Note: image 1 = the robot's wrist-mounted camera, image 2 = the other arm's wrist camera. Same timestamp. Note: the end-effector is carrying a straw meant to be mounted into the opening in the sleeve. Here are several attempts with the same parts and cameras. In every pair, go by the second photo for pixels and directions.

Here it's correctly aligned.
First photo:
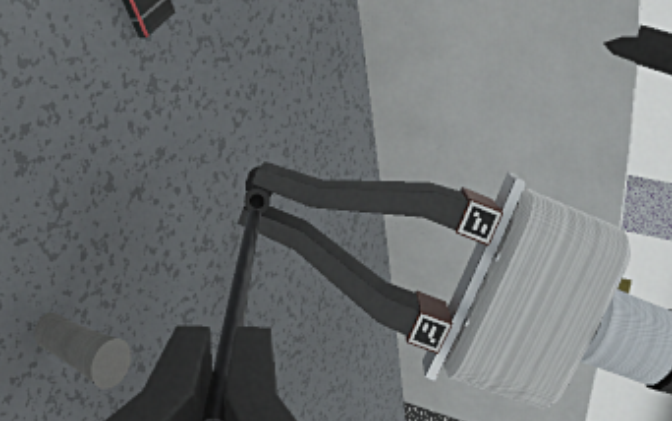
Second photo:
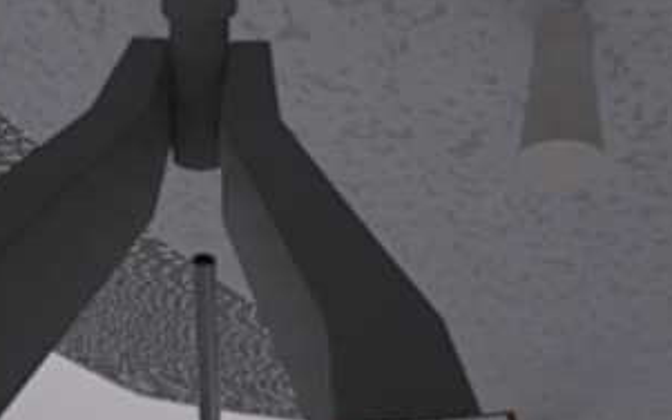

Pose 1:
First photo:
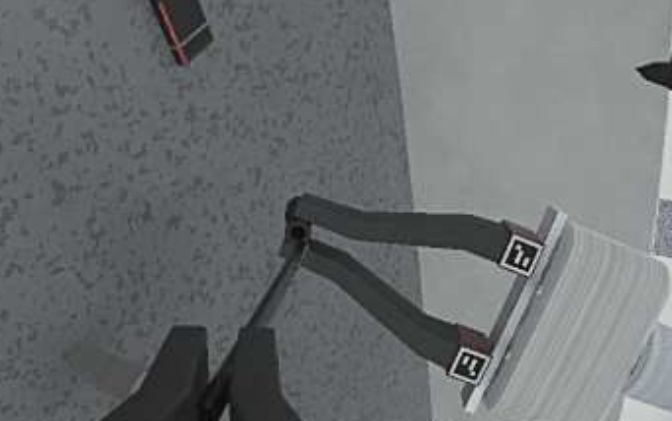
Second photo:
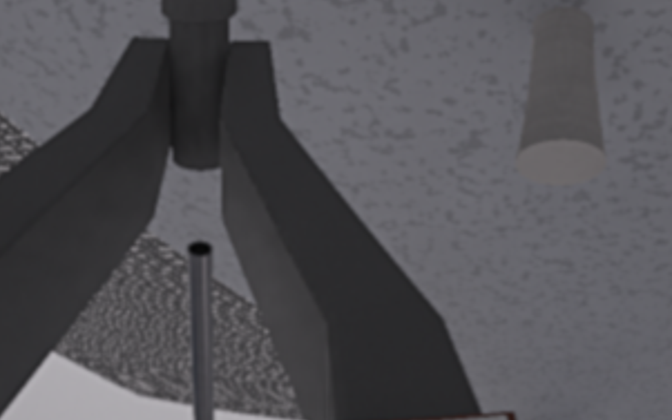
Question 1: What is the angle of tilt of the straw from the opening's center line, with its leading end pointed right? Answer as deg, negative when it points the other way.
0.8

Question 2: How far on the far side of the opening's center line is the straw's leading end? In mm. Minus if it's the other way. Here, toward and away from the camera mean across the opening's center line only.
-2
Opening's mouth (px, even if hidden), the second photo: (200, 158)
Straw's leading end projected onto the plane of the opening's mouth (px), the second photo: (197, 163)

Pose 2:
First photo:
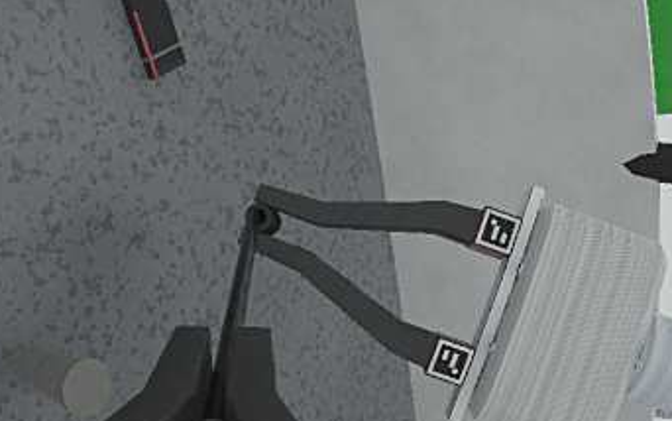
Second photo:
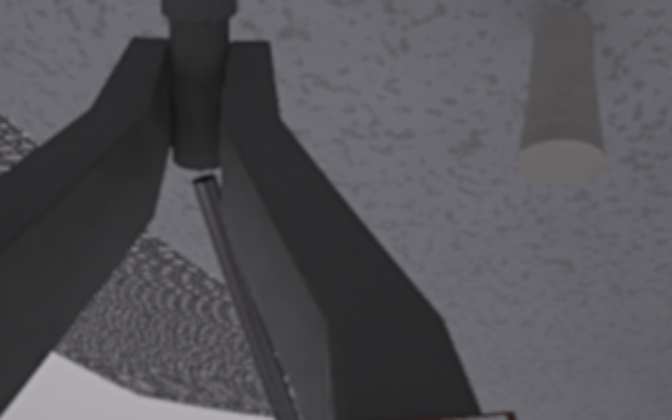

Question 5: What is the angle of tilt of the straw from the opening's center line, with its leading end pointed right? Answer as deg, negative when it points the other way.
-15.4

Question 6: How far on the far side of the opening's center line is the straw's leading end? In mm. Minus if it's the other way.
1
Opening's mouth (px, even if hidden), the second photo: (200, 158)
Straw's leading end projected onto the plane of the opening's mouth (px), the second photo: (203, 155)

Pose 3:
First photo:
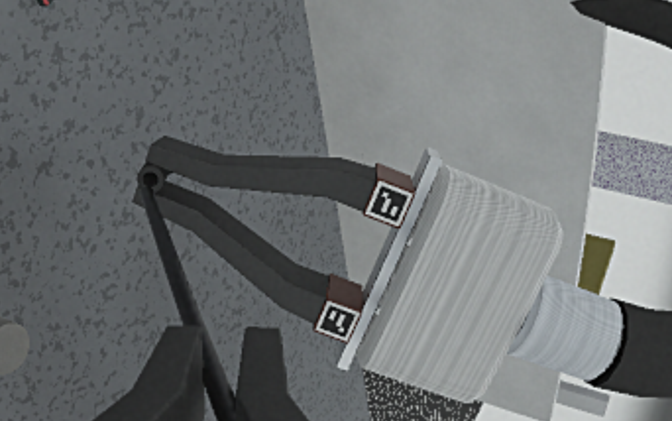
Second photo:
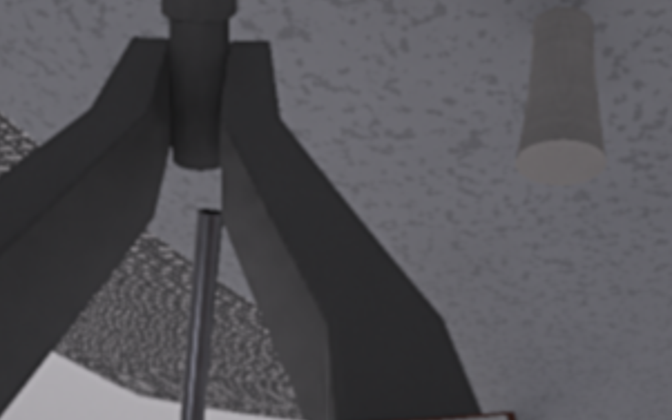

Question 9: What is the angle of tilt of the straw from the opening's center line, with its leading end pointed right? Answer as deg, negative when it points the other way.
6.2

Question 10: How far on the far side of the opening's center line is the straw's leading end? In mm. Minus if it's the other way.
-2
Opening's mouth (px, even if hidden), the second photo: (200, 158)
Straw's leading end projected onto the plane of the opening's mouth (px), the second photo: (209, 162)

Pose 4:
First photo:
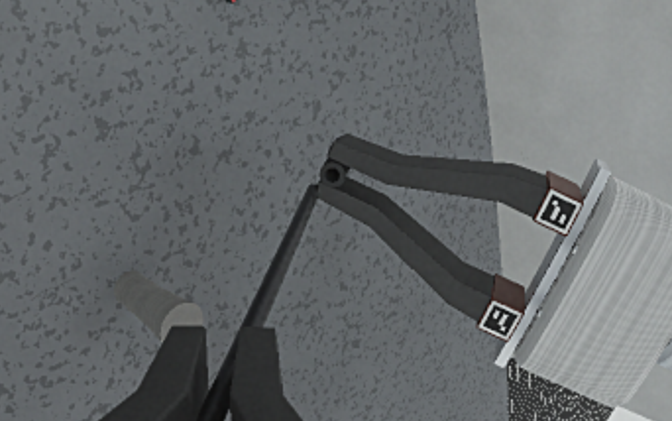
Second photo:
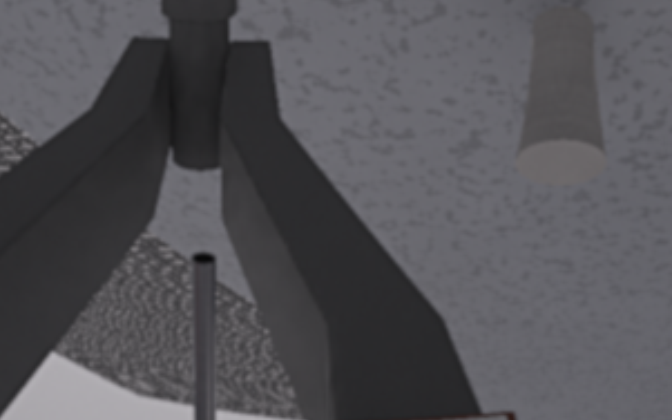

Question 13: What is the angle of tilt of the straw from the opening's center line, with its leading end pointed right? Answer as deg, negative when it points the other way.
1.4

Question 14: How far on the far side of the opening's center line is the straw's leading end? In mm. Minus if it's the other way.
4
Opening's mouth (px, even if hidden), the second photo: (200, 158)
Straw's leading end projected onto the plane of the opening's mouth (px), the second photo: (200, 150)

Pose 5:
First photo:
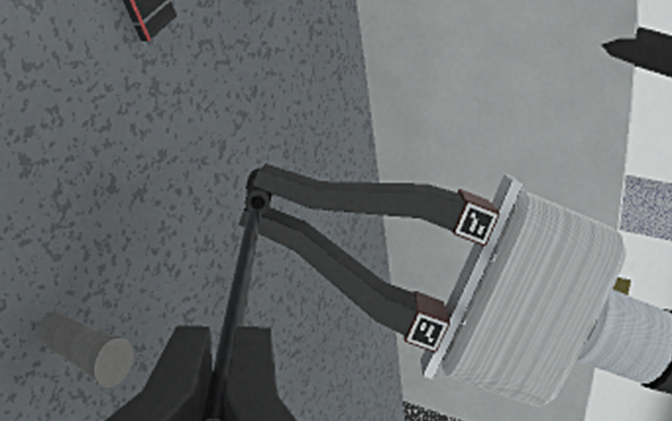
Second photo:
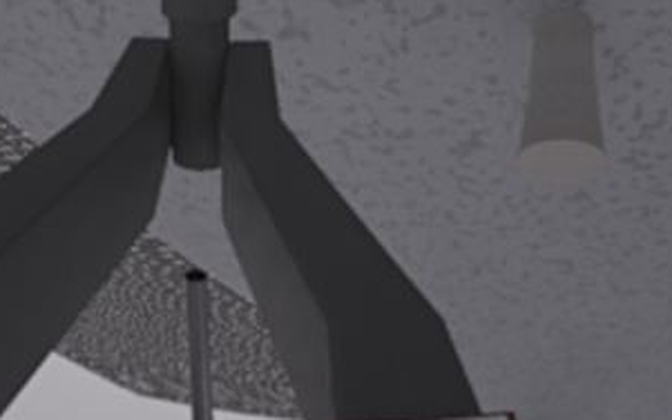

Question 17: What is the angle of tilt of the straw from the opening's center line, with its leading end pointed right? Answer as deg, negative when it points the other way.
0.0

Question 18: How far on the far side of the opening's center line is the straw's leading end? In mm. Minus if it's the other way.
1
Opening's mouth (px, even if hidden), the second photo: (200, 158)
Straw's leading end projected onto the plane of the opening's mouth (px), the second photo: (192, 156)
